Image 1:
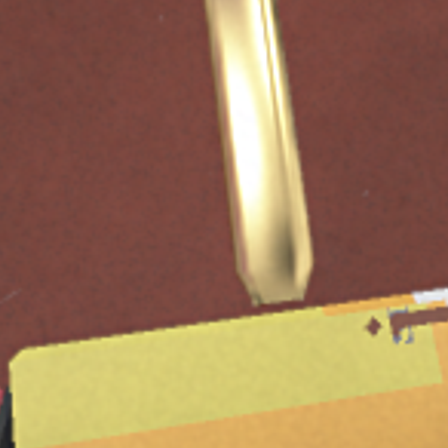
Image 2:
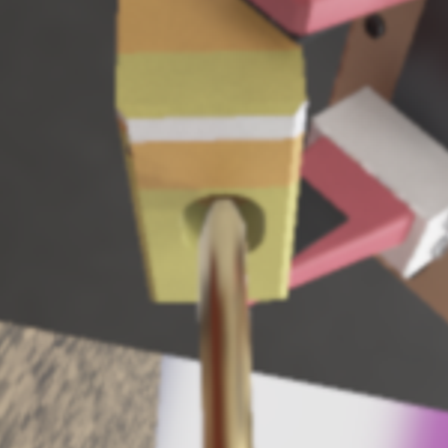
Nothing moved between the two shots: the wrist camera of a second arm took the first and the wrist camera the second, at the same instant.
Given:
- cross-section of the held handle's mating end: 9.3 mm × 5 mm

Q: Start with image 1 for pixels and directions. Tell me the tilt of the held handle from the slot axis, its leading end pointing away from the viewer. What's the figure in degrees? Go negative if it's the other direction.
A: 0
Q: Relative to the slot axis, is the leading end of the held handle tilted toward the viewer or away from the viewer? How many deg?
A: 0°
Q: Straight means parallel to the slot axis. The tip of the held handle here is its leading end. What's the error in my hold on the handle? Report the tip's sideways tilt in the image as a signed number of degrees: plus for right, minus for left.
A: -2°
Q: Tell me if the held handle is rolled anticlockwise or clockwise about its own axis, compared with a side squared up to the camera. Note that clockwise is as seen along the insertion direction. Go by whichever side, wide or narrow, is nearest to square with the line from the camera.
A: Clockwise
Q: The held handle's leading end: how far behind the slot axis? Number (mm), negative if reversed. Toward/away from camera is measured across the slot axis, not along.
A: 1
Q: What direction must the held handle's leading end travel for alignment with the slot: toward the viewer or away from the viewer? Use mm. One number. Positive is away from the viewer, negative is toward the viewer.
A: -1
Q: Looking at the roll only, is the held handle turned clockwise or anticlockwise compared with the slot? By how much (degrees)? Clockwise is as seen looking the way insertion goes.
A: 18° clockwise
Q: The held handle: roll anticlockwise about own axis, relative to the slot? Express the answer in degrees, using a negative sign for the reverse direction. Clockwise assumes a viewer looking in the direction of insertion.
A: -18
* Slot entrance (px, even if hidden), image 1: (224, 328)
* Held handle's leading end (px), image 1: (278, 303)
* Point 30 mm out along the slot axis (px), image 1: (190, 77)
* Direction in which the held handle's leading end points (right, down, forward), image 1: [0.12, 0.94, -0.31]
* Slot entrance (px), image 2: (223, 227)
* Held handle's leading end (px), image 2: (220, 212)
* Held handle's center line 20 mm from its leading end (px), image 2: (224, 341)
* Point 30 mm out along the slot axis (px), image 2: (229, 420)
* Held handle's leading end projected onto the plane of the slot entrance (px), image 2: (220, 200)
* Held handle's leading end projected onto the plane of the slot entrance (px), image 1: (281, 320)
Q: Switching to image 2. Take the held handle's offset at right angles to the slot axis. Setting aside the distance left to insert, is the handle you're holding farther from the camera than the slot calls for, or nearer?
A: Nearer
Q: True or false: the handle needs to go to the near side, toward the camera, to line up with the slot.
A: False
